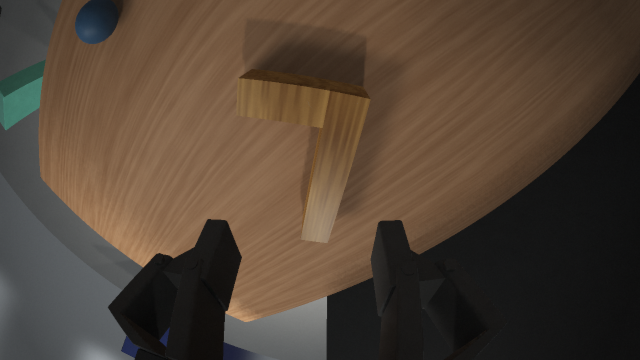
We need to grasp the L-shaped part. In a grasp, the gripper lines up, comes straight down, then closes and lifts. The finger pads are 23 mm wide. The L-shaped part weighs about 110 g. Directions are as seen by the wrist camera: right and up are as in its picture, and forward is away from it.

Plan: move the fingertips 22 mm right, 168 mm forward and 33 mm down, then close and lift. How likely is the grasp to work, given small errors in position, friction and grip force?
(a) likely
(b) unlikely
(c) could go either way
b

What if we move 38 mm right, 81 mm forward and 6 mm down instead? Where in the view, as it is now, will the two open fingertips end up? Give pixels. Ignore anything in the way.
[323, 222] and [399, 220]

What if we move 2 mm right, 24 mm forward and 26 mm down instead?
[256, 276] and [364, 278]

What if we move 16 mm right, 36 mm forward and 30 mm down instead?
[285, 275] and [384, 274]

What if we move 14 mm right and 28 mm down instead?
[270, 301] and [400, 299]

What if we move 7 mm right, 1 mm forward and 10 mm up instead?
[251, 217] and [390, 216]

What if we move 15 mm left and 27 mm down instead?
[210, 292] and [336, 300]

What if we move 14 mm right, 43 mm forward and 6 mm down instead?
[283, 233] and [381, 233]

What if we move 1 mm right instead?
[237, 240] and [375, 241]
